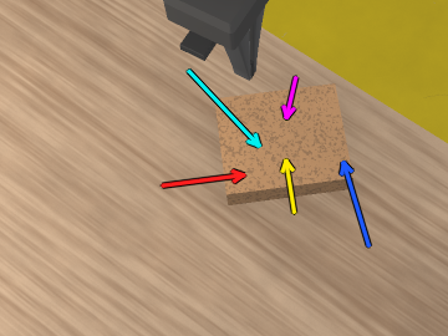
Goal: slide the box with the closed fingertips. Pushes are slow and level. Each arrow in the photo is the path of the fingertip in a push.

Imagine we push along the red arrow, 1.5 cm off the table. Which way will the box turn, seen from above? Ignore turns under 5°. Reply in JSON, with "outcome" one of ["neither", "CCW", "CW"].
{"outcome": "CCW"}
